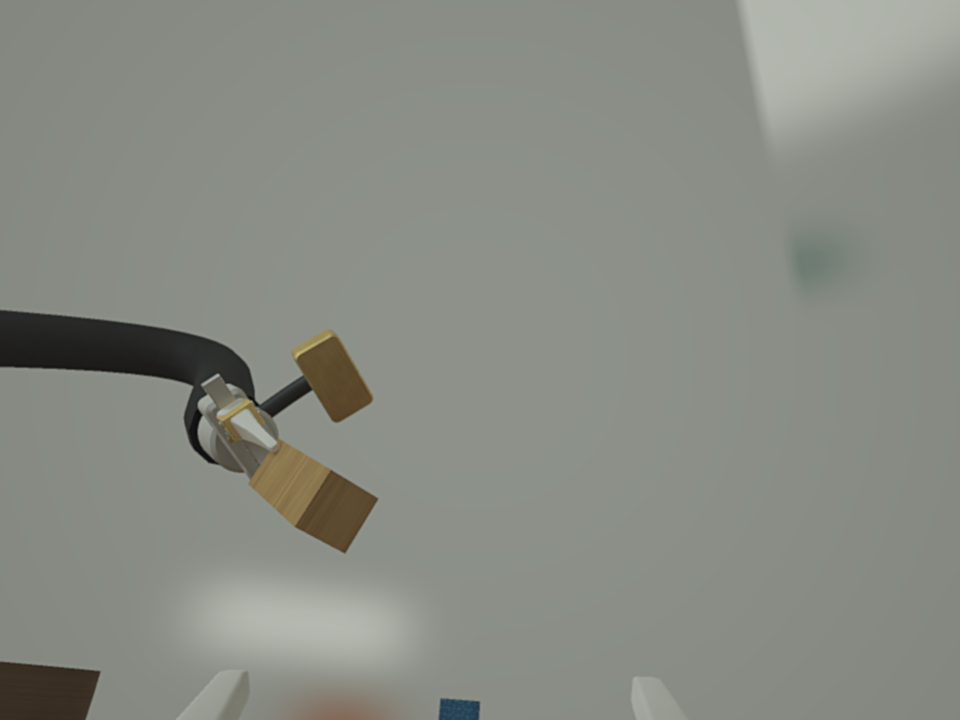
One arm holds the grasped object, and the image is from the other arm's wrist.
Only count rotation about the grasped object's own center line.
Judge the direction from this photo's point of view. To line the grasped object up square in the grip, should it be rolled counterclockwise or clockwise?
Clockwise

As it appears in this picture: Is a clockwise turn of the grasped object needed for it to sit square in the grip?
Yes

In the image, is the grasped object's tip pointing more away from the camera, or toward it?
Toward
